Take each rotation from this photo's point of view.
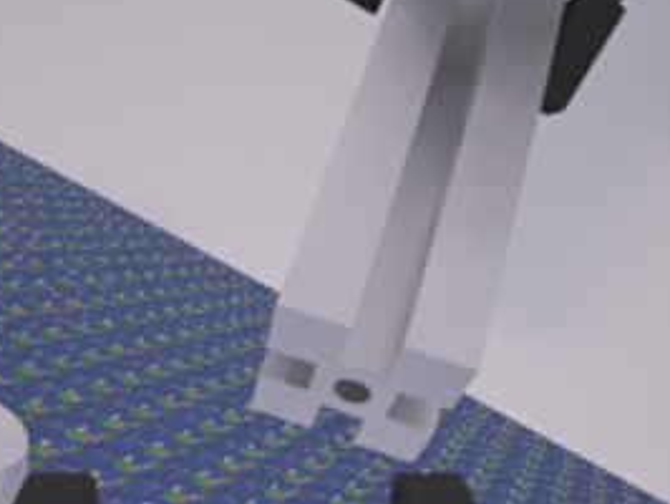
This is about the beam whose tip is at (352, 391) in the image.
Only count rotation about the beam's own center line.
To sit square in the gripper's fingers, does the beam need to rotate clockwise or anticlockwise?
clockwise
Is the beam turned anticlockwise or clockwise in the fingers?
anticlockwise
